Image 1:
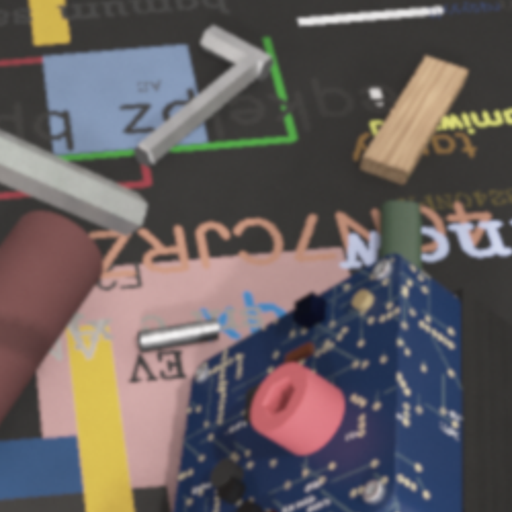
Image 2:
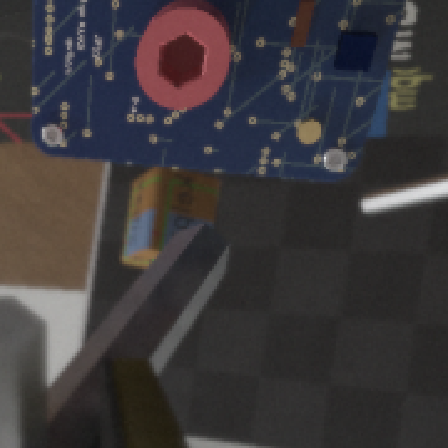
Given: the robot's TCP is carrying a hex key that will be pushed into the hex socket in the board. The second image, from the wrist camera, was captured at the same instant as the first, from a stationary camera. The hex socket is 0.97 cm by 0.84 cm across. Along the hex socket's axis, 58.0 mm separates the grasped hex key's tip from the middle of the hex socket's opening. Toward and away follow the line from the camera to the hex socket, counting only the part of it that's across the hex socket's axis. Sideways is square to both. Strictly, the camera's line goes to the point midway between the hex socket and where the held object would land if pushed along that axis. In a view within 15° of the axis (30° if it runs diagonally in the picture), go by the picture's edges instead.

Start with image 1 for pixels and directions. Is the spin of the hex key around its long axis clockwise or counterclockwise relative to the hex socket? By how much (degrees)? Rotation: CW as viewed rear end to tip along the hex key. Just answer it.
1° counterclockwise
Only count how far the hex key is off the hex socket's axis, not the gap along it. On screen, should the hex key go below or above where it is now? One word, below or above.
below
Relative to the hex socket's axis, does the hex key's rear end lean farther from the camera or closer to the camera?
Closer
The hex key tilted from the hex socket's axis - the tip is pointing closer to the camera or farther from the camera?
Farther
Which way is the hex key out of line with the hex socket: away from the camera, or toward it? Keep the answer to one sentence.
It is out of line toward the camera.
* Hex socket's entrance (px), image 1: (278, 397)
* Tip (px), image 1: (134, 216)
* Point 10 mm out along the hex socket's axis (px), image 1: (248, 377)
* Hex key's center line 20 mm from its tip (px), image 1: (60, 183)
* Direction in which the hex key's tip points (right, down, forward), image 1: [0.79, 0.22, 0.57]
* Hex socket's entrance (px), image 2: (182, 60)
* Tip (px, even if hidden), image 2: (201, 251)
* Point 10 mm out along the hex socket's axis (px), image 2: (179, 71)
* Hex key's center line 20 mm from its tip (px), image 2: (155, 313)
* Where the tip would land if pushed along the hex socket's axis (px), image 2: (213, 136)
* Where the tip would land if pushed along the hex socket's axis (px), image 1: (325, 345)
